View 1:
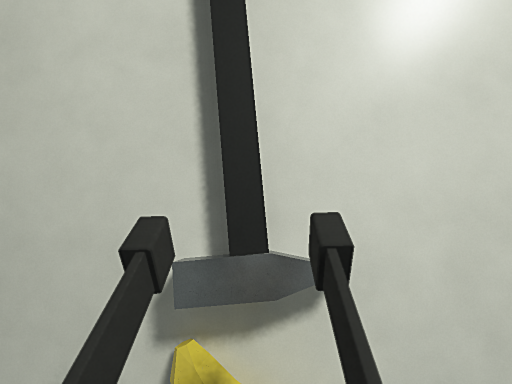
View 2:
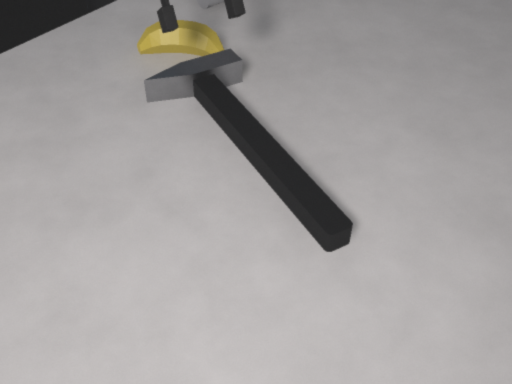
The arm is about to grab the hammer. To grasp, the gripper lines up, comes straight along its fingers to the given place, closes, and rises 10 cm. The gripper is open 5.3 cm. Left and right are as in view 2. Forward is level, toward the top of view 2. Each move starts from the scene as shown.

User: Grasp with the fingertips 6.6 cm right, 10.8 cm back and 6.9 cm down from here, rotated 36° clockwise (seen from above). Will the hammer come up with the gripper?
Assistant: No.

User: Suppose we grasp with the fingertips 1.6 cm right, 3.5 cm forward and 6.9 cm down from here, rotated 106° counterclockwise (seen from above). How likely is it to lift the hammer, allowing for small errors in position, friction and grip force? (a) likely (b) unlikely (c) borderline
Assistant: a

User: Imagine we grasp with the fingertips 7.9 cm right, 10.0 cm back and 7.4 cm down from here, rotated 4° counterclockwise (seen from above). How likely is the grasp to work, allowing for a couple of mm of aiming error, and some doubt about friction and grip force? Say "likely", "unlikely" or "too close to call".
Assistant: unlikely

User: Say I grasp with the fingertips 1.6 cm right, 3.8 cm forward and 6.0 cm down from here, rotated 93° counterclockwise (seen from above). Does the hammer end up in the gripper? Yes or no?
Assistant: Yes

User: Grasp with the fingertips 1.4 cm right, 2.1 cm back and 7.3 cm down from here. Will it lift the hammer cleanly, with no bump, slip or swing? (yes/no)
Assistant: yes

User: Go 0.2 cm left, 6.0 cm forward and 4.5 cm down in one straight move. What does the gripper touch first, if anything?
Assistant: Nothing

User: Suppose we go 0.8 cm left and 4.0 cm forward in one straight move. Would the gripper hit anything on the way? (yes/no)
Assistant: no
